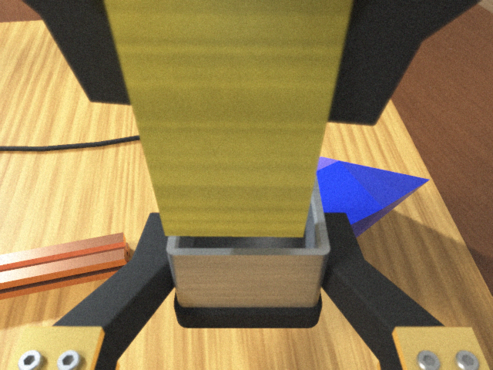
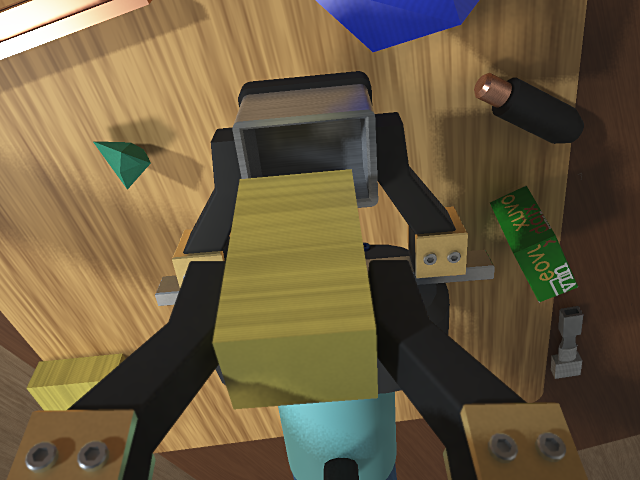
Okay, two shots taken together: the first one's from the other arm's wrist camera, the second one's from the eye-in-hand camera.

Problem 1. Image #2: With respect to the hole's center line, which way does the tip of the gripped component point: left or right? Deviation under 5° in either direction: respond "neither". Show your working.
Tip at (299, 206)
50 mm back along its center line: (300, 340)
If it were straight, that would be at (295, 323)
The difference has a component of 5.4 px right
At about 4.8 px/mm, that's 5.4 / 4.8 = 1.1 mm
Its rear end leans asin(1.1 / 50) = 1° that way, so its tip points left
So: neither
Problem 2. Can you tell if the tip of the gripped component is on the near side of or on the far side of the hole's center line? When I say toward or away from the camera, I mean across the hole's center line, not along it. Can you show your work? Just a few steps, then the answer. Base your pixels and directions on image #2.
Image #2: tip at (299, 206), hole at (308, 166)
Image #1: tip at (235, 198), hole at (248, 208)
Let g be the gap along the axis, d the offset away from image #2's camera, and s the offset to the right in image #2
s ≈ -2.2 mm
In image #2 it looks 11.3 mm out along the axis: 0.41 g + 0.91 d + 0.01 s = 11.3
In image #1 it looks 2.2 mm out along the axis: 0.68 g - 0.73 d - 0.09 s = 2.2
Solving: g = 11.0 mm, d = 7.5 mm
So: far side
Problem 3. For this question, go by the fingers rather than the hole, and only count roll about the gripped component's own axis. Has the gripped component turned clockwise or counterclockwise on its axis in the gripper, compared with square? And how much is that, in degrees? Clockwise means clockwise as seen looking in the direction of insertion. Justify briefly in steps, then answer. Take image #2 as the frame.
Across its tip, its midline runs from (246, 210) to (353, 201)
Square in the fingers, that would run from (245, 206) to (353, 206)
So it's rolled about 6° counterclockwise
So: counterclockwise, 6°
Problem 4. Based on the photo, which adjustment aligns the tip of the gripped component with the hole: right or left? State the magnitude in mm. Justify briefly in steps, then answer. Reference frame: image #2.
Tip at (299, 206), hole at (308, 166)
Gap along the axis ≈ 11.0 mm
Pushed straight in, it lands at (300, 188)
Its miss has a component of 7.2 px left
Scale that way ≈ 3.35 px/mm
Offset = 7.2 / 3.35 = 2.1 mm
So: right, 2.1 mm
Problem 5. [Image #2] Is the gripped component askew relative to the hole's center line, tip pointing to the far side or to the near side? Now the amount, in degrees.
near side, 6°
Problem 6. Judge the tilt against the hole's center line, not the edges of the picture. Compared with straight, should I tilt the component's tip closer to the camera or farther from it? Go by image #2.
Farther from the camera.
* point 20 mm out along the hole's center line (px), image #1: (248, 150)
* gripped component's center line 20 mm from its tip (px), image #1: (234, 137)
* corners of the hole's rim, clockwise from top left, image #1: (188, 176), (307, 176), (318, 246), (177, 246)
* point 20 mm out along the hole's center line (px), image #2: (307, 198)
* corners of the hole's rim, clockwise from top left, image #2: (242, 130), (365, 119), (369, 199), (256, 209)
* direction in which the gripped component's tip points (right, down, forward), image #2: [-0.03, -0.62, 0.79]
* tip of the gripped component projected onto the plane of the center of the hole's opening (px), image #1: (236, 228)
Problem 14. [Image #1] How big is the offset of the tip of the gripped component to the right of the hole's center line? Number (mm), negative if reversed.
-3.2
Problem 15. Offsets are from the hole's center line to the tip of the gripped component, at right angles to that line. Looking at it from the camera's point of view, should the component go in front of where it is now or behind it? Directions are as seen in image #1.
behind
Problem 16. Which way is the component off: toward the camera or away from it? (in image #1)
Toward the camera, 7.1 mm.
